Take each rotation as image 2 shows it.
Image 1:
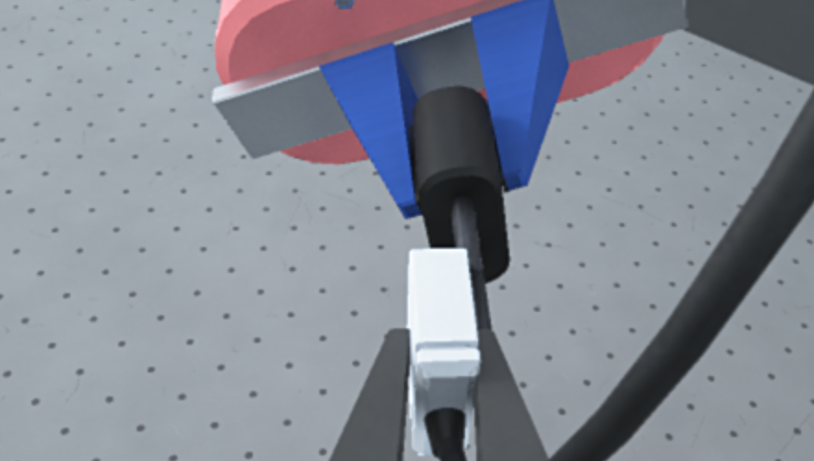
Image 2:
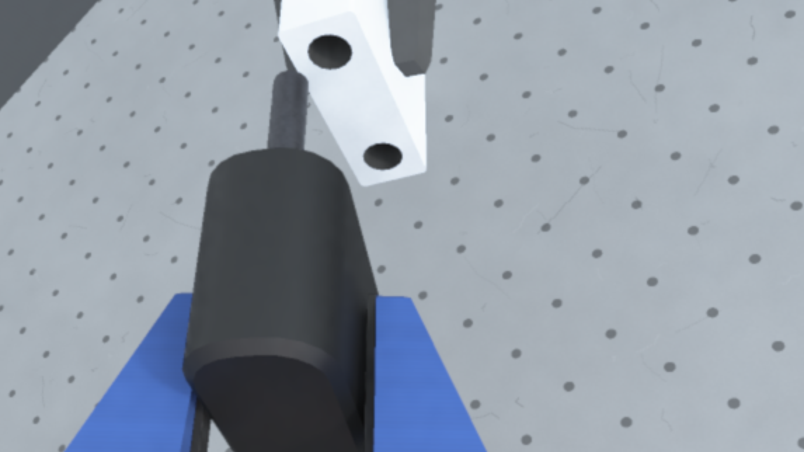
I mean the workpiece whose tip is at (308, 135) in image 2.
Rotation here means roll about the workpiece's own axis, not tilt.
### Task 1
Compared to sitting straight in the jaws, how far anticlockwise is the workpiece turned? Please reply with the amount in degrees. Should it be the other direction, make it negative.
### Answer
10
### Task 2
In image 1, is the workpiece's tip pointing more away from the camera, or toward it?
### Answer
Toward
